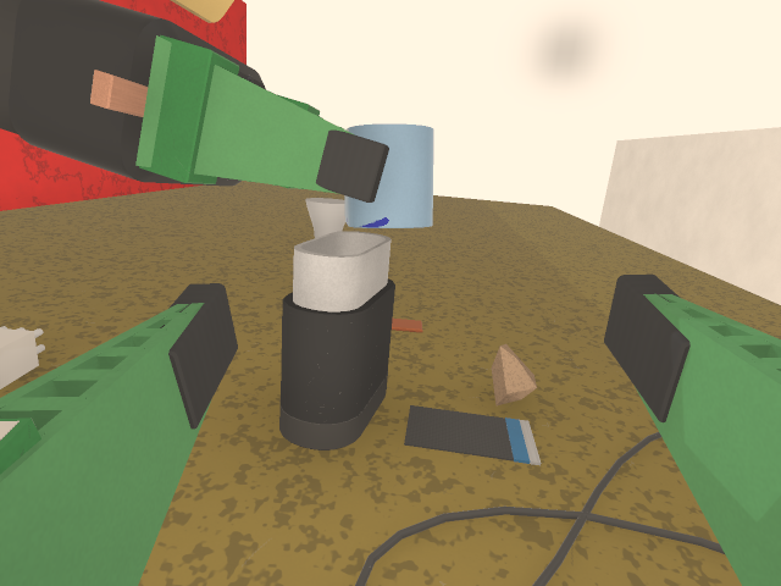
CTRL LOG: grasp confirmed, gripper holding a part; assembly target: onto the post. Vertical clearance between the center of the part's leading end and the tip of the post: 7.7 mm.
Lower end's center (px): [385, 223]
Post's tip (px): [346, 242]
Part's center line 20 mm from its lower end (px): [385, 171]
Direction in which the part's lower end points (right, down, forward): [0.00, 0.98, 0.20]
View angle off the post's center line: 79°
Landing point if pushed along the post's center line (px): [383, 243]
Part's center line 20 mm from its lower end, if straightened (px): [389, 171]

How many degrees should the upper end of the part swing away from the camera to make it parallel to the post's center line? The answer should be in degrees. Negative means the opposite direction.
-6

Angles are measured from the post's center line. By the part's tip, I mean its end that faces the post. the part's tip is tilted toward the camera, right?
yes

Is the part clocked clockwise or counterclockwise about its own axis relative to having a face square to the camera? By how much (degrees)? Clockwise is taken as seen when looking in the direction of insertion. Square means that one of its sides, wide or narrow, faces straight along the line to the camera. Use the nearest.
7° counterclockwise

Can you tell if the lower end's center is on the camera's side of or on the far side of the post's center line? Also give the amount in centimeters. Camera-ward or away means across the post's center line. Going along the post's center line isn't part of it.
Hard to tell from this view: probably between 0.20 cm to the camera's side and 0.90 cm to the far side. I'd look again from closer, or from another side.

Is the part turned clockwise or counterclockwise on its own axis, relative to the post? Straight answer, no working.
Counterclockwise

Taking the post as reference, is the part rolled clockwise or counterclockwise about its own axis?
Counterclockwise

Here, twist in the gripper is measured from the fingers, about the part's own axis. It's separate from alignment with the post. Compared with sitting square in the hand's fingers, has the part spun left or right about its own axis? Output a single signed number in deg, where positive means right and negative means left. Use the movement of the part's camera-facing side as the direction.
17

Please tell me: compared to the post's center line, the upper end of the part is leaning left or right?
Left

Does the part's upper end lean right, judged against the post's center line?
No
